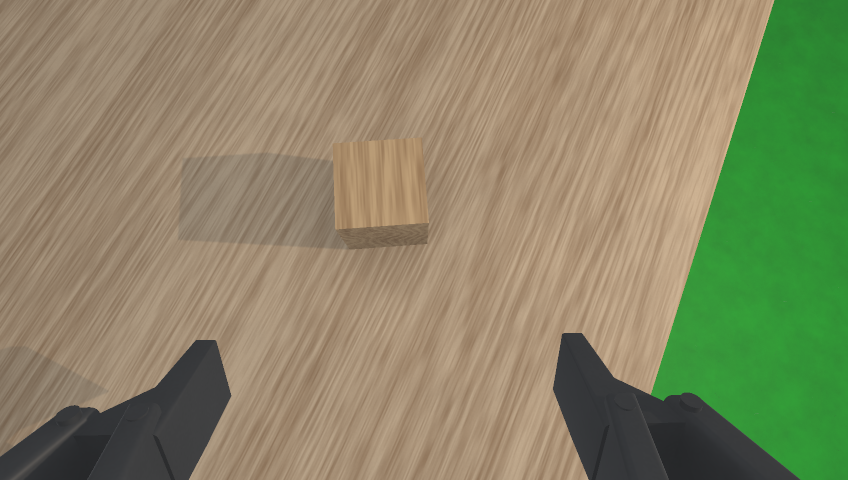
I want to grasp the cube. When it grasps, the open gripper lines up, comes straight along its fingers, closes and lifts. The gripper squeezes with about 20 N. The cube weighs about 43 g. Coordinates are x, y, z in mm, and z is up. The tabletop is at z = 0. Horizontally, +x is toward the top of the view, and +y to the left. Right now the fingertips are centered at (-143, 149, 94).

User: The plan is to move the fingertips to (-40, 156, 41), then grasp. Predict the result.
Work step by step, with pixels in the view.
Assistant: Open fingertips: (283, 134) and (492, 131)
Their height above the table: 41 mm
Way in: clear.
The fingers overlap it by 10 mm from their tips.
Width at the pads: 41 mm
Once gripped, the pads press on it head-on.
Weight: about 43 g
Center of mass: (383, 197)
The pads can hold that.
Answer: It's held firmly, and lifts cleanly.
